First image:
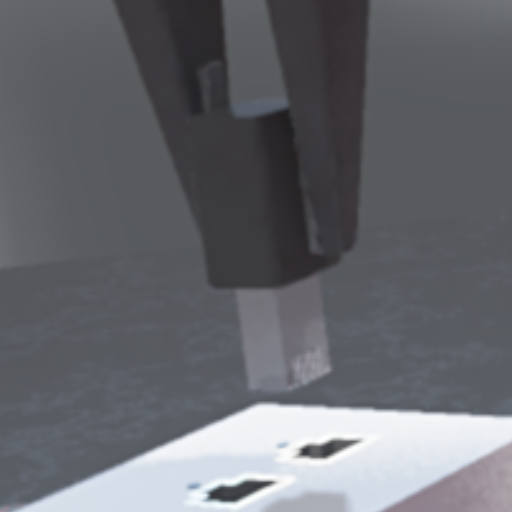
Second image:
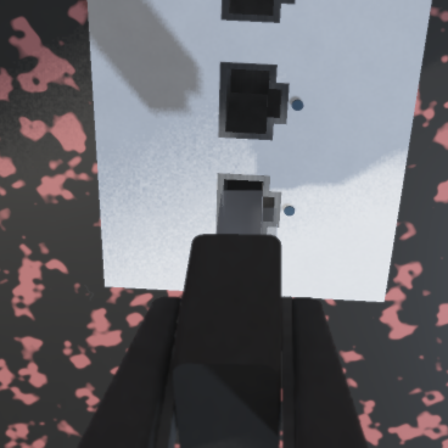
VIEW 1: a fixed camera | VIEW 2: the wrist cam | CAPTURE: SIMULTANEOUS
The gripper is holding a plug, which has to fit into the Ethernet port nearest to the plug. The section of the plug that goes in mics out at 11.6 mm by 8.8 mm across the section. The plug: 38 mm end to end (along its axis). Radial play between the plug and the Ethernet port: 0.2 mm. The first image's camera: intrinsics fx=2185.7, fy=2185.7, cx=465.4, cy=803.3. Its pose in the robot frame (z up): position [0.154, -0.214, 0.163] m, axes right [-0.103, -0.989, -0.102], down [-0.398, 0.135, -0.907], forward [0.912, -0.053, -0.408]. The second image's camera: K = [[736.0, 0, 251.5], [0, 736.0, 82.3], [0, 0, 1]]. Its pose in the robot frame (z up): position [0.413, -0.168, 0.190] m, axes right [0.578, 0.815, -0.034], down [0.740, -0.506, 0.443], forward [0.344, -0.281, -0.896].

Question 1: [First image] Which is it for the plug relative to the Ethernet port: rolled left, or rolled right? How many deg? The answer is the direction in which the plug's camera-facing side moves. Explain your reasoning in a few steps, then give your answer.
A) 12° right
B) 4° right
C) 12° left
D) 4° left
Across its tip, its midline runs from (264, 379) to (315, 381)
Matched to the Ethernet port, that would run from (266, 378) to (314, 381)
So it's rolled about 4° right
=> B
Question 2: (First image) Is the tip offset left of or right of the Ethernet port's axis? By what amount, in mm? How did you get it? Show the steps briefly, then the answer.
Tip at (290, 380), Ethernet port at (328, 448)
Gap along the axis ≈ 12.0 mm
Pushed straight in, it lands at (301, 460)
Its miss has a component of 28.9 px left
Scale that way ≈ 6.75 px/mm
Offset = 28.9 / 6.75 = 4.3 mm
=> 4.3 mm left
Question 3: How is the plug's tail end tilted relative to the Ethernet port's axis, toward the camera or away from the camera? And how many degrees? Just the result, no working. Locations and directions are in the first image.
0°
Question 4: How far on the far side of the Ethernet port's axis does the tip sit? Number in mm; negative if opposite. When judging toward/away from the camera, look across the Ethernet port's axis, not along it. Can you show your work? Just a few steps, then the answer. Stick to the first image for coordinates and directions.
The first image: tip at (290, 380), Ethernet port at (328, 448)
The second image: tip at (243, 219), Ethernet port at (242, 207)
Let g be the gap along the axis, d the offset away from the first image's camera, and s the offset to the right in the first image
s ≈ -4.3 mm
In the first image it looks 10.4 mm out along the axis: 0.97 g + 0.25 d = 10.4
In the second image it looks 0.3 mm across the axis (right is positive): 0.63 d - 0.78 s = 0.3
Solving: g = 12.0 mm, d = -4.8 mm
=> -4.8
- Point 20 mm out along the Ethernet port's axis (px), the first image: (311, 315)
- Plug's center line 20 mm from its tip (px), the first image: (271, 240)
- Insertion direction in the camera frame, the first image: [0.10, 0.91, 0.41]
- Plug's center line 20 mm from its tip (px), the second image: (236, 306)
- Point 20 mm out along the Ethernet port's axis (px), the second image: (236, 283)
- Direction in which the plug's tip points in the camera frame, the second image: [0.04, -0.44, 0.90]
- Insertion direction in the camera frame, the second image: [0.03, -0.44, 0.90]
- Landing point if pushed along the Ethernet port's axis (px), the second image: (246, 178)
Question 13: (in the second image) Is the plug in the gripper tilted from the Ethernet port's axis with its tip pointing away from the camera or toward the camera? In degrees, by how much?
0°
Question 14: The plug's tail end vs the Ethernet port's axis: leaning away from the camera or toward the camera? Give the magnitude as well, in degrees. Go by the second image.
0°
